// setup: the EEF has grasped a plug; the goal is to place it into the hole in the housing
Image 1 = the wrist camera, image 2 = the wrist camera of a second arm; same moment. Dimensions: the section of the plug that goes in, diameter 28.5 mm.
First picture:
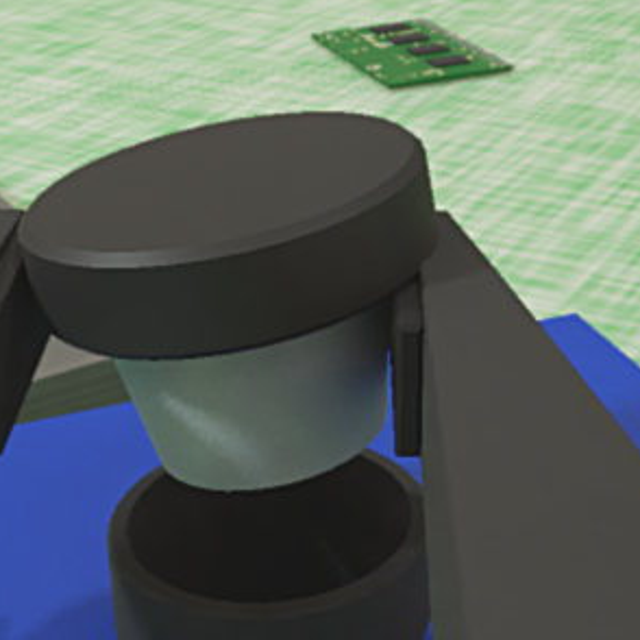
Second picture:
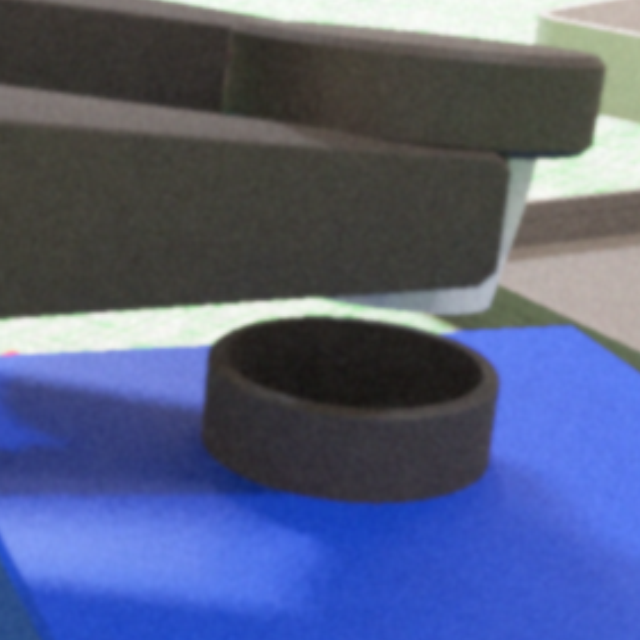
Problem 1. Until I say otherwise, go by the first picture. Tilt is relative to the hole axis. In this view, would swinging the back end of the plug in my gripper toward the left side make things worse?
Yes
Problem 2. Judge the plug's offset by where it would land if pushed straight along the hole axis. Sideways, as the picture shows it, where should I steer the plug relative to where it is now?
Further left
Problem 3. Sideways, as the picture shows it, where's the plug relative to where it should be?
Too far right
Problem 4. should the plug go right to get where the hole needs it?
no
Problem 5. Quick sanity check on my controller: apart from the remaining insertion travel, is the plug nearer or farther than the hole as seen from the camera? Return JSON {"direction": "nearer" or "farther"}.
{"direction": "farther"}
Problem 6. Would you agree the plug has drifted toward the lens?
No
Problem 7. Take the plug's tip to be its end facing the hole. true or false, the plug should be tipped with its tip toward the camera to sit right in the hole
false
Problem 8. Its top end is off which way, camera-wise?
Away from the camera.
